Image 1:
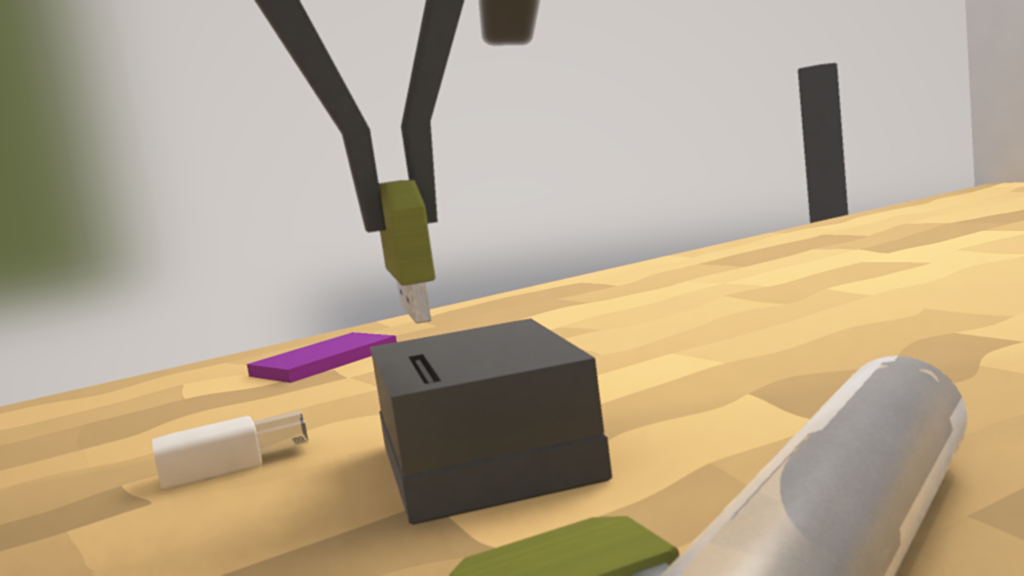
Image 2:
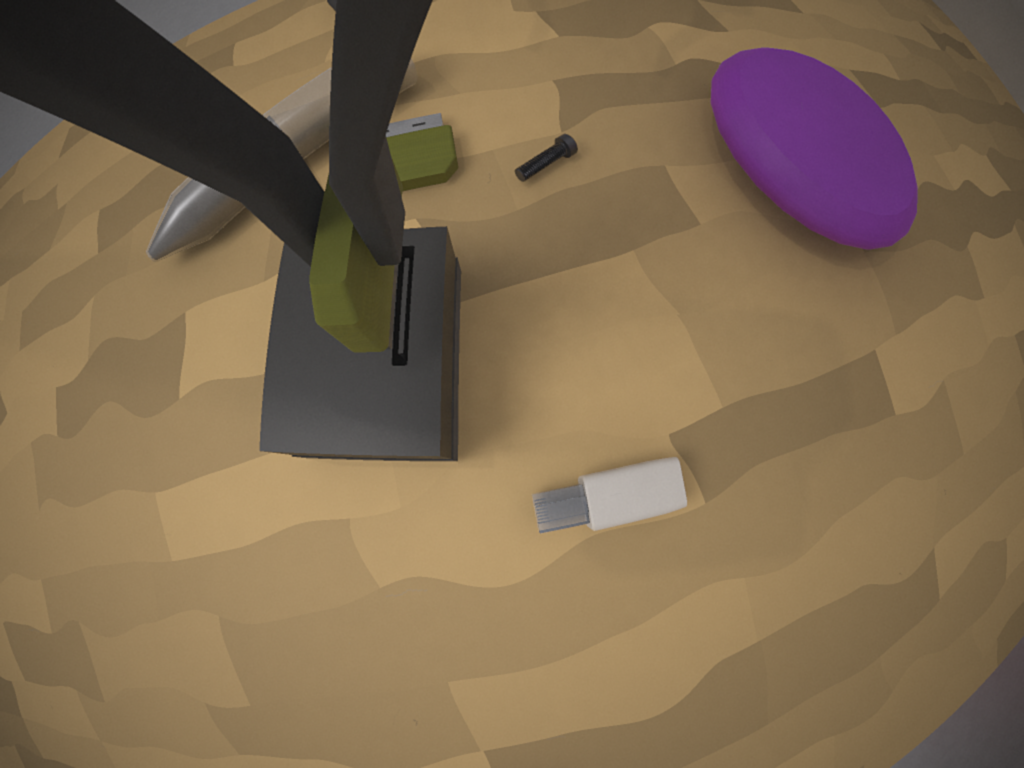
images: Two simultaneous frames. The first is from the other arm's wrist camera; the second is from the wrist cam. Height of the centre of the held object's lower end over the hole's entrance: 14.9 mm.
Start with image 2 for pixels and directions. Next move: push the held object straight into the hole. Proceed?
Yes. It's lined up and straight, so guide it straight in.
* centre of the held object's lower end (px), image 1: x=414, y=312
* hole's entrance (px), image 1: x=423, y=368
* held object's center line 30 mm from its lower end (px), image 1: x=396, y=196
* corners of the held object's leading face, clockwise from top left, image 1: x=399, y=304, x=414, y=301, x=432, y=321, x=415, y=324
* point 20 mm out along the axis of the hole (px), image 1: x=412, y=293
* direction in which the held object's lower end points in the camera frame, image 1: [0.13, 0.98, 0.16]
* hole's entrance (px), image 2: x=402, y=302
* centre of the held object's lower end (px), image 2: x=388, y=280
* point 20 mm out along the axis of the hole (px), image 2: x=382, y=270
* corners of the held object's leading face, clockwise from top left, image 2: x=387, y=219, x=402, y=218, x=392, y=349, x=374, y=350
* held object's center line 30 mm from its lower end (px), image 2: x=346, y=212
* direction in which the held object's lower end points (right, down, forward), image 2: [0.01, 0.19, 0.98]
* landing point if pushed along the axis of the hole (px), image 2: x=403, y=303
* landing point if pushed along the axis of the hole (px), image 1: x=423, y=368
